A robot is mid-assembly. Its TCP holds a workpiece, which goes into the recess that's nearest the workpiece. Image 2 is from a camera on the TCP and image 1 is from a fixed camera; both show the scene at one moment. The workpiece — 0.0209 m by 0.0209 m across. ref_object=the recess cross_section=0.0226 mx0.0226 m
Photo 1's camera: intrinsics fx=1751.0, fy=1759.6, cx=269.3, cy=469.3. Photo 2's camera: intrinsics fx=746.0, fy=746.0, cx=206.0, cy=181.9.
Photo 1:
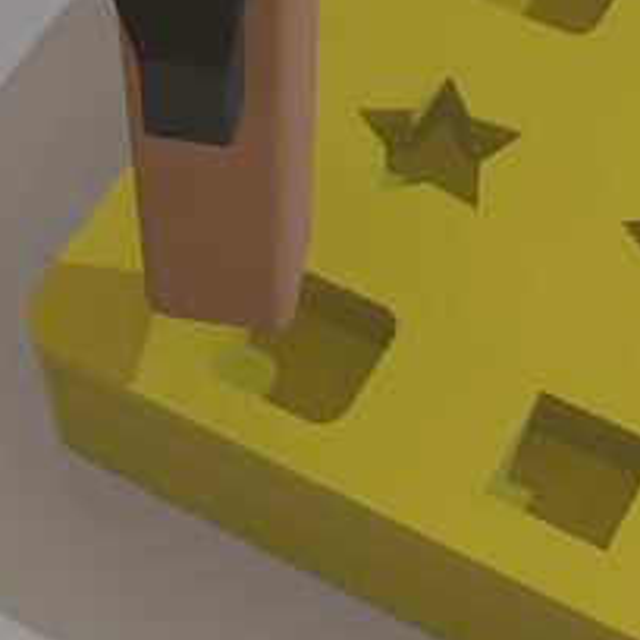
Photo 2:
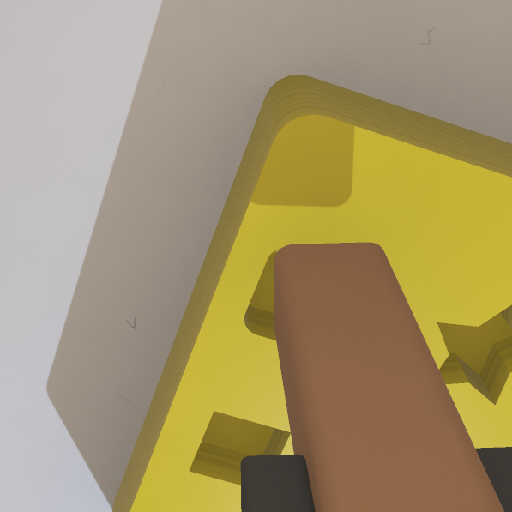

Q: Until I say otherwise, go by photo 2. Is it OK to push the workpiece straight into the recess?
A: Not yet. Turn the workpiece 20° clockwise, as seen from its tail end. Shift the workpiece 4.8 mm left and 9.9 mm to the far side. Then guide it straight in.
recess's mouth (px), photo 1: x=302, y=342
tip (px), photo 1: x=229, y=264
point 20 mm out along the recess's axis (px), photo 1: x=300, y=261
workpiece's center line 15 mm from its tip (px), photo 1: x=227, y=195
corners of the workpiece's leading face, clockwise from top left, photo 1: x=172, y=196, x=315, y=216, x=290, y=335, x=141, y=313
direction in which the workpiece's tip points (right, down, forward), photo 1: [0.00, 0.50, 0.86]
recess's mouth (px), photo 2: x=305, y=301
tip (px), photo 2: x=328, y=290
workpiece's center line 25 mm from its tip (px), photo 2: x=352, y=374
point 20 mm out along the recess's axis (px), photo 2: x=316, y=357
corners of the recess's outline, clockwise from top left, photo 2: x=274, y=241, x=375, y=272, x=335, y=357, x=238, y=329
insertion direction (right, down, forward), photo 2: [0.02, -0.38, 0.92]
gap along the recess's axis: 13.5 mm
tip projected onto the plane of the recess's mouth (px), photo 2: x=319, y=257
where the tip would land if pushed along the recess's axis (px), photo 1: x=234, y=317
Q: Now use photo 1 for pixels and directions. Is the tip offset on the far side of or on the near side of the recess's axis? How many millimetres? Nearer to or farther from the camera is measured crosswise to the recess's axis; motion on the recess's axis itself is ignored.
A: far side, 4.9 mm
